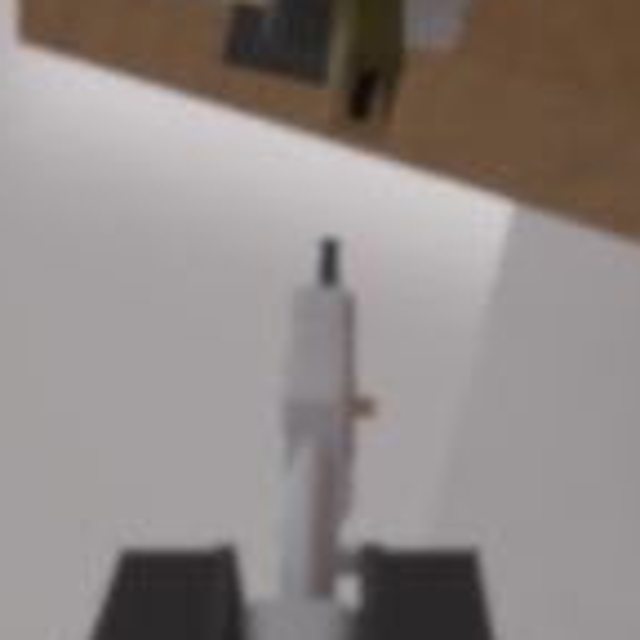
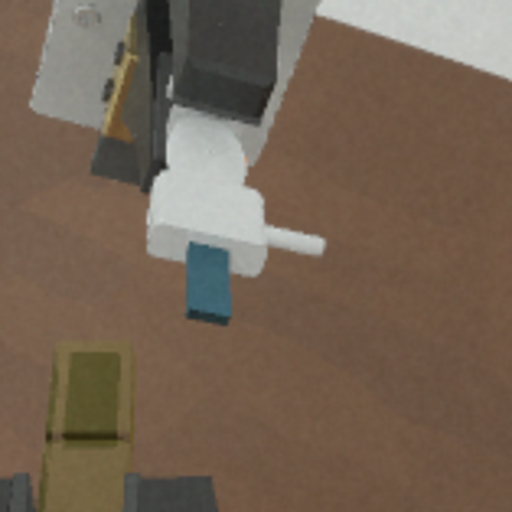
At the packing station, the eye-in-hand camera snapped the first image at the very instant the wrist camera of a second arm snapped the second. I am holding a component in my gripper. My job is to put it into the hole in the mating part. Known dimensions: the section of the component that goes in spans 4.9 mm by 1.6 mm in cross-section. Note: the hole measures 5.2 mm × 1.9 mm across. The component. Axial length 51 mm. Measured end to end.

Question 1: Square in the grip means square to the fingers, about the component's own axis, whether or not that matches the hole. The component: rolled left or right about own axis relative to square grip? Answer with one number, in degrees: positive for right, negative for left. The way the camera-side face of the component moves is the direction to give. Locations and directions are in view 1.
2
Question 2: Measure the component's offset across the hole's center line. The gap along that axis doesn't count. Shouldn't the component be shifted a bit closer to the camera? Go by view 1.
Yes
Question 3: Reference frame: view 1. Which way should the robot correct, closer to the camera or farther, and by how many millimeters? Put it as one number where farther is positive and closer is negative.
-12.0 mm
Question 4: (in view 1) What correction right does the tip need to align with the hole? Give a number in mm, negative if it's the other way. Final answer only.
2.0
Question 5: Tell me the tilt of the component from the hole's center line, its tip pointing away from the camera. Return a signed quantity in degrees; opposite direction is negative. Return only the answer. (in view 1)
-1
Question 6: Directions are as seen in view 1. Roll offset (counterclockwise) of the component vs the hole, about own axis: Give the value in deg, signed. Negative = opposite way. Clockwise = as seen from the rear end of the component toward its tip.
16
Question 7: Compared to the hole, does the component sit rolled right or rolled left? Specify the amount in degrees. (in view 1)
16 deg left
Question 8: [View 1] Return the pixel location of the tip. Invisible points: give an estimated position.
(331, 259)
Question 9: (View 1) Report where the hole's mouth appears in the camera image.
(364, 95)
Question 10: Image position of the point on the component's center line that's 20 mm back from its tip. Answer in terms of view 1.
(319, 428)
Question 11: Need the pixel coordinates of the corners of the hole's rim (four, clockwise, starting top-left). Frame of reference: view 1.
(361, 67), (383, 72), (367, 123), (345, 118)
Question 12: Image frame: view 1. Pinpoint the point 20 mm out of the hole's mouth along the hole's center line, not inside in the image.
(357, 241)
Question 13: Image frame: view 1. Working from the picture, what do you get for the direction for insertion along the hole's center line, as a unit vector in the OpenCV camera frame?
[0.02, -0.60, 0.80]
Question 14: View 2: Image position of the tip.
(208, 317)
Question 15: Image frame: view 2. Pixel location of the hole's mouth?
(95, 358)
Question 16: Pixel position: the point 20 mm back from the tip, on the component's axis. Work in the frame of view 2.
(207, 212)
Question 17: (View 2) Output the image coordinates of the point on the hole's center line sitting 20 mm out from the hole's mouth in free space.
(104, 244)
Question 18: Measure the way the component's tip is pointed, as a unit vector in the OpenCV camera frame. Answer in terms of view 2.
[-0.04, 0.61, -0.79]
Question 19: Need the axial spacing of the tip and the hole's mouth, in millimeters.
6.9
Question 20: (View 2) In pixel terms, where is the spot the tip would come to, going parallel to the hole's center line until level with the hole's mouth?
(209, 360)
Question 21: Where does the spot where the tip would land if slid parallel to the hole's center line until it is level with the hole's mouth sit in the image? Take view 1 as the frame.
(334, 211)
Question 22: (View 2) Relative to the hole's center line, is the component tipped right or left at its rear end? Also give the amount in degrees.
1 deg right
